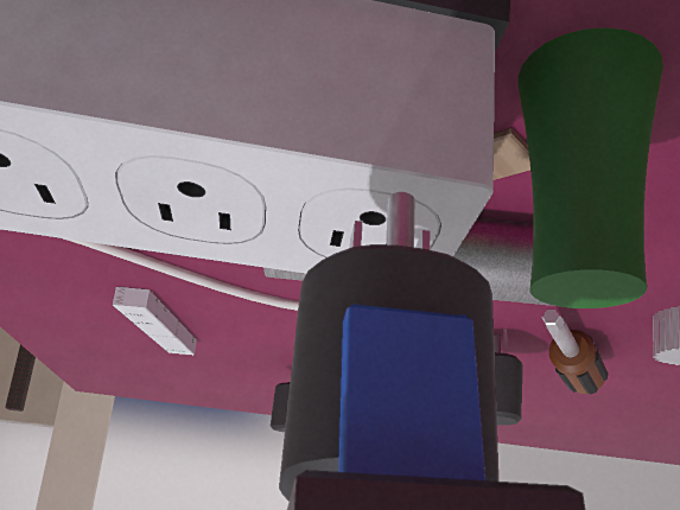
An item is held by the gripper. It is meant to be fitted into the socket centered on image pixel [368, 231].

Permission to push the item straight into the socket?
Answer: Not yet. Swing the item's rear end 5° away from the viewer, pivoting on its leading end. Shift the item 5.1 mm to the left and 23.5 mm away from the viewer. Then guide it straight in.
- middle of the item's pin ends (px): (395, 217)
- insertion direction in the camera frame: [0.07, -0.93, 0.35]
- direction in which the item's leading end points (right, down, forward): [0.04, -0.90, 0.43]
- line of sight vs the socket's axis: 60°
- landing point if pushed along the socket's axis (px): (398, 171)
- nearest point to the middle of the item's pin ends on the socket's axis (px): (364, 273)
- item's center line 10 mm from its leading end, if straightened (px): (391, 267)
